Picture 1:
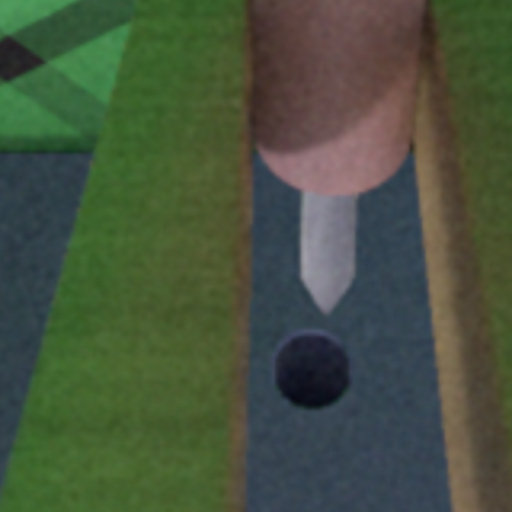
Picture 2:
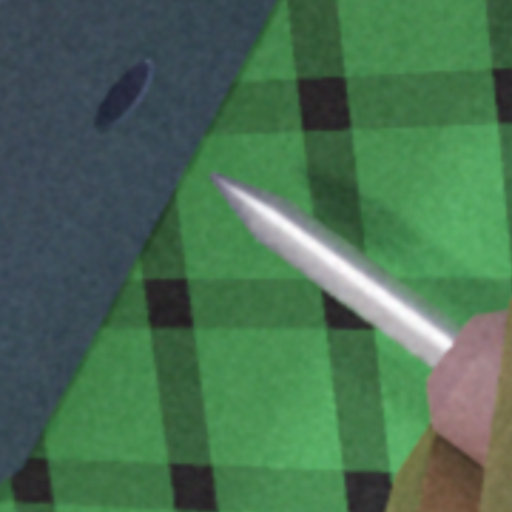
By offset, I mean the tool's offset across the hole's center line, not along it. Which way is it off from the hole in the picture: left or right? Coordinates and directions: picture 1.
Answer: Right
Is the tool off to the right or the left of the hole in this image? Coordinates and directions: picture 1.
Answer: The right
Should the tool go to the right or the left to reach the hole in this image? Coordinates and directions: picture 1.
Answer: The left
